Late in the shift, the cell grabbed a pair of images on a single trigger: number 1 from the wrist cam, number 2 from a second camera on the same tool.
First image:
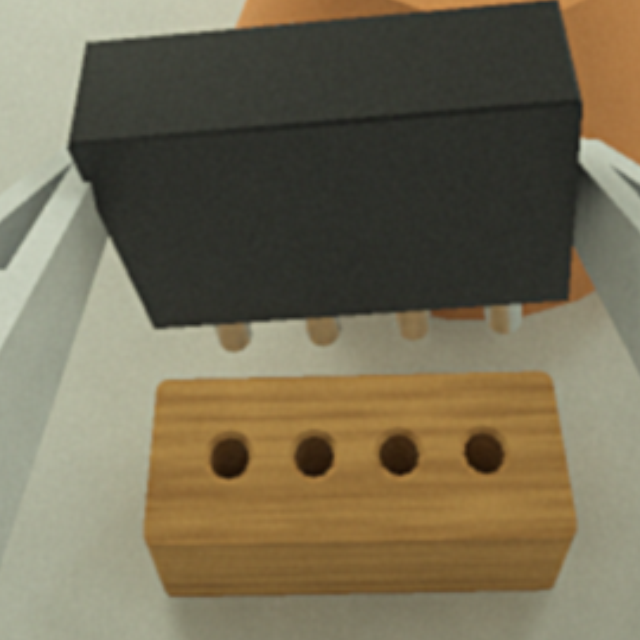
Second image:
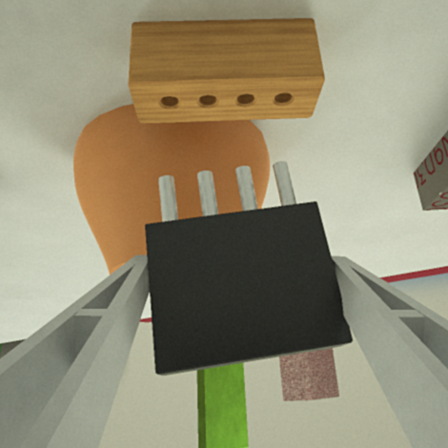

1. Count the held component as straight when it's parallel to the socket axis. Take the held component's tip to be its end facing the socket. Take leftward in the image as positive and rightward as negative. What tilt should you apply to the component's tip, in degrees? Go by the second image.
-6°
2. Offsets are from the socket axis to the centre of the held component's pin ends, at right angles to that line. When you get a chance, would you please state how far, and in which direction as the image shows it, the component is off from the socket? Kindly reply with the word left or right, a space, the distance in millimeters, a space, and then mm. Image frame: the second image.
left 1.5 mm
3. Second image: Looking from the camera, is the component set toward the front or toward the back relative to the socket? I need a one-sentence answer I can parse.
It is set toward the back.
